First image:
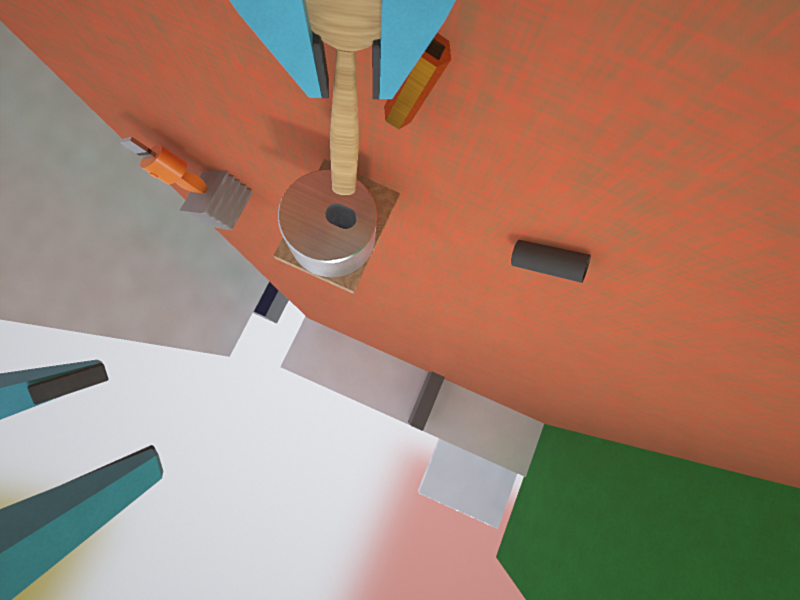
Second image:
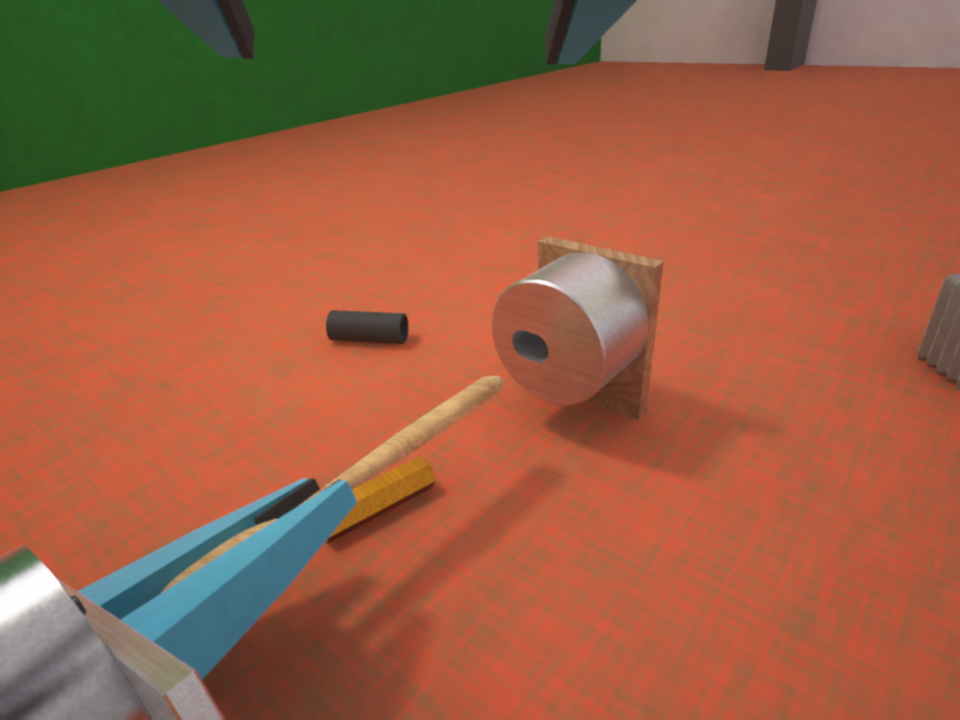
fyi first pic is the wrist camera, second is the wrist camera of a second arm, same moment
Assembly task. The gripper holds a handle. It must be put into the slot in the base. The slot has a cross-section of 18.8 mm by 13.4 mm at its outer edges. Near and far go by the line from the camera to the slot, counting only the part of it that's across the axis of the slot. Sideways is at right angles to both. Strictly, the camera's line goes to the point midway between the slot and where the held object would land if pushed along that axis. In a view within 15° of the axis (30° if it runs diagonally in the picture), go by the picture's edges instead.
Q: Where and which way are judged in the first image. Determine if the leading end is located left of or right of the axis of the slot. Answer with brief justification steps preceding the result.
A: Leading end at (343, 191), slot at (341, 216)
Gap along the axis ≈ 22.5 mm
Pushed straight in, it lands at (345, 208)
Its miss has a component of 5.3 px right
Scale that way ≈ 1.72 px/mm
Offset = 5.3 / 1.72 = 3.1 mm
Answer: right
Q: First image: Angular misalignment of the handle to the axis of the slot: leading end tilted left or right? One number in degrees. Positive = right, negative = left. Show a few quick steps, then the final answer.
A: Leading end at (343, 191)
50 mm back along its center line: (344, 139)
If it were straight, that would be at (338, 138)
The difference has a component of 5.9 px right
At about 2.43 px/mm, that's 5.9 / 2.43 = 2.4 mm
Its back end leans asin(2.4 / 50) = 3° that way, so its leading end points left
Answer: -3
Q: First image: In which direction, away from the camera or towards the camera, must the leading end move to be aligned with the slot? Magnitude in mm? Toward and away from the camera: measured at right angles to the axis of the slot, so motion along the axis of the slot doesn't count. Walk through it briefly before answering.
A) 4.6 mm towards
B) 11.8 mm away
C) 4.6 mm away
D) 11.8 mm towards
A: The first image: leading end at (343, 191), slot at (341, 216)
The second image: leading end at (497, 380), slot at (530, 346)
Let g be the gap along the axis, d the offset away from the first image's camera, and s the offset to the right in the first image
s ≈ 3.0 mm
In the first image it looks 12.6 mm out along the axis: 0.37 g + 0.93 d - 0.02 s = 12.6
In the second image it looks 18.7 mm out along the axis: 0.7 g + 0.16 d + 0.69 s = 18.7
Solving: g = 22.7 mm, d = 4.6 mm
Answer: A
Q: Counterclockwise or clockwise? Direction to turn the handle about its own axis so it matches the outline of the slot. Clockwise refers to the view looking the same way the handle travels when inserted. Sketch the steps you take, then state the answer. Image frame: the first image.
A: Across its leading end, its midline runs from (336, 190) to (350, 191)
Matched to the slot, that would run from (337, 188) to (349, 194)
So it's rolled about 22° counterclockwise
Answer: clockwise
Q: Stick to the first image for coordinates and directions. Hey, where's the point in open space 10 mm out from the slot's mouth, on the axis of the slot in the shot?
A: (340, 209)
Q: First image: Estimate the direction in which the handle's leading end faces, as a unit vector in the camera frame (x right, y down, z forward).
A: [-0.14, 0.18, 0.97]
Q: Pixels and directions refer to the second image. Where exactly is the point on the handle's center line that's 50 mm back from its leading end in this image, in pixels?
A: (406, 441)
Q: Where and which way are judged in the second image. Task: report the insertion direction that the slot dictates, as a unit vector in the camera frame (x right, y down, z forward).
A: [0.64, -0.42, 0.65]
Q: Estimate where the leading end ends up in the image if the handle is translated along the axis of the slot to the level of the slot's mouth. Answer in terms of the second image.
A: (529, 357)
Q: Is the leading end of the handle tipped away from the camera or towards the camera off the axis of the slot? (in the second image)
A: towards
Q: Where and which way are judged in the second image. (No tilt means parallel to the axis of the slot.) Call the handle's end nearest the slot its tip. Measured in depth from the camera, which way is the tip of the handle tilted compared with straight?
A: Toward the camera
